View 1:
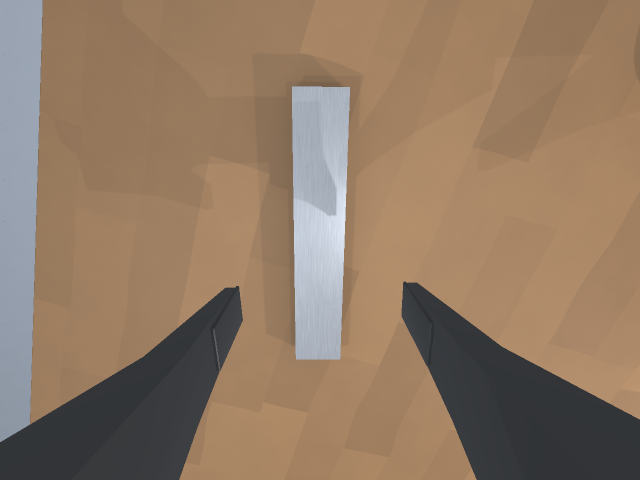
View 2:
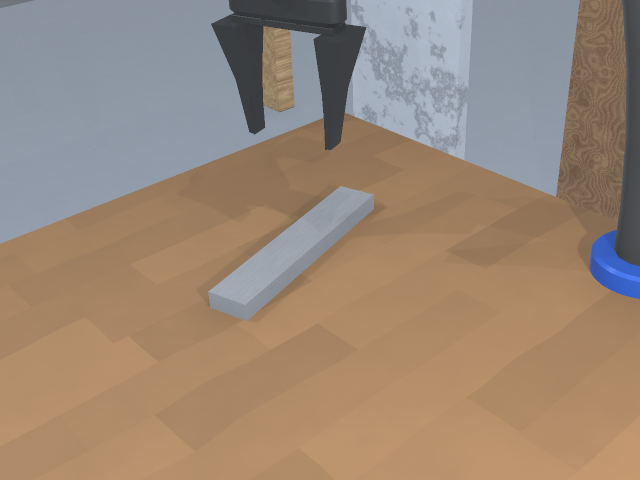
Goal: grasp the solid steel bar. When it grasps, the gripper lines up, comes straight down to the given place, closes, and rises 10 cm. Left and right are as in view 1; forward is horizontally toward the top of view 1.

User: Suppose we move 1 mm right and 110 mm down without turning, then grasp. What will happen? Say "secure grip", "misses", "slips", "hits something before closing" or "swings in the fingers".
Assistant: secure grip

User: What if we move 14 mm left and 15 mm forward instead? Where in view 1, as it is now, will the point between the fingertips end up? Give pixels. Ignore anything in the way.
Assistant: (288, 269)

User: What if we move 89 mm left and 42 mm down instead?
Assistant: (168, 266)

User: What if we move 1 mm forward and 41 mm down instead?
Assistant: (320, 265)

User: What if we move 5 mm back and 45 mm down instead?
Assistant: (320, 272)

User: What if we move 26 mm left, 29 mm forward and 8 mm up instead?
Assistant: (257, 244)

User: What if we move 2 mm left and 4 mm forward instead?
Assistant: (316, 292)

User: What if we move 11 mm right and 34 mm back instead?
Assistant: (343, 363)

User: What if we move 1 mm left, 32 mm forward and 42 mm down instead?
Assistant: (318, 214)
